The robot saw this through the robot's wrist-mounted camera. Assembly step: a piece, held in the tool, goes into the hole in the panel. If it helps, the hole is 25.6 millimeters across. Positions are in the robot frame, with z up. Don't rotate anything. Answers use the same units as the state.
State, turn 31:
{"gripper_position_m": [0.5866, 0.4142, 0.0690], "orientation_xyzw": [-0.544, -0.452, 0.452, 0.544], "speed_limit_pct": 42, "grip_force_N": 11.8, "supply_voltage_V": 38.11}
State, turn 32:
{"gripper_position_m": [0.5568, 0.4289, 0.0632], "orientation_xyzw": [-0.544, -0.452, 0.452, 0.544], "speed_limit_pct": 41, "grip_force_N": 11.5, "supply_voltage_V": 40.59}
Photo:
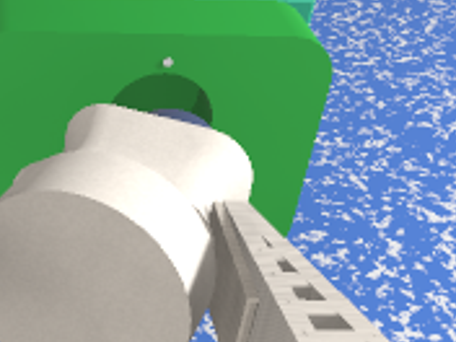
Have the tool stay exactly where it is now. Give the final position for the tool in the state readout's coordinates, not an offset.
[0.5568, 0.4289, 0.0632]
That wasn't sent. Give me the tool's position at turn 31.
[0.5866, 0.4142, 0.0690]
